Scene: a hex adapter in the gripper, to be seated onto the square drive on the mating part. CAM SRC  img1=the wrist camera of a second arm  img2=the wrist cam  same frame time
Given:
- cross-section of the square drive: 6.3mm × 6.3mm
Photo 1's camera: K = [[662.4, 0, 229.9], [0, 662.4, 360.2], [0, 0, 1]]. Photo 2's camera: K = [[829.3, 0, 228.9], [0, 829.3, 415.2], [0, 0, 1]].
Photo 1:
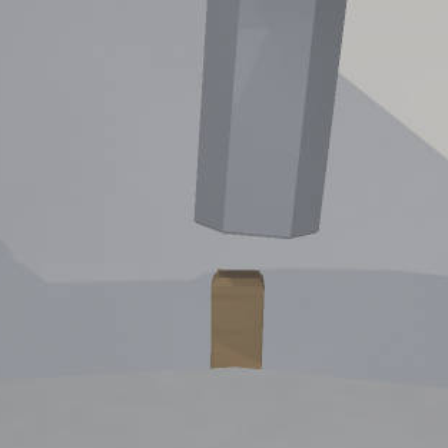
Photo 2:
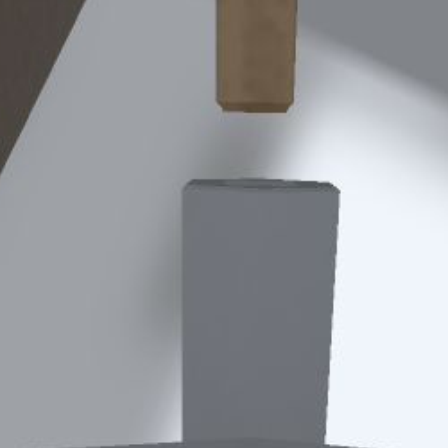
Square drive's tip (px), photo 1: (238, 273)
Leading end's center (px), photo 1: (256, 228)
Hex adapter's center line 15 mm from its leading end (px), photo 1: (268, 92)
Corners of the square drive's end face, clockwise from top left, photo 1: (217, 268), (259, 269), (260, 279), (216, 278)
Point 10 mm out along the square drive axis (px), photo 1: (240, 190)
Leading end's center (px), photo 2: (260, 183)
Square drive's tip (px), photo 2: (255, 111)
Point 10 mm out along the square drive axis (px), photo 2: (253, 229)
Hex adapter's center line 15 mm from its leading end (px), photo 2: (255, 353)
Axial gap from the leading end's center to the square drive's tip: 6 mm
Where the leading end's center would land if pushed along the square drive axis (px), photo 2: (262, 112)
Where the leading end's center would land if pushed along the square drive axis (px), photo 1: (254, 275)

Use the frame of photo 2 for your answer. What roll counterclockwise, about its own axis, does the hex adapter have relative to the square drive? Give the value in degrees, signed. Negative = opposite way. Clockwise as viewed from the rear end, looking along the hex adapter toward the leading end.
-1

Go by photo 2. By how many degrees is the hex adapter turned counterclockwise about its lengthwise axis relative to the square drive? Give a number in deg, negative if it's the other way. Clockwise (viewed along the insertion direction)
-1

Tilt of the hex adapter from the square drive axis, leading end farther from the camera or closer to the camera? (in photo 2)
Farther

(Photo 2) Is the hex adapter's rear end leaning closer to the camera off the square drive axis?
Yes

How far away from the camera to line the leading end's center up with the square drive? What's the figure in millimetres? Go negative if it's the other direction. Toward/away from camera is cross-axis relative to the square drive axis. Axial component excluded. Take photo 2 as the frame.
2

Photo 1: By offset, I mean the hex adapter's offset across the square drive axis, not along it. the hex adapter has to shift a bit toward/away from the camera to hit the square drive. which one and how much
away, 1 mm

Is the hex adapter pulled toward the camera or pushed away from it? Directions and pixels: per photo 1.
pulled
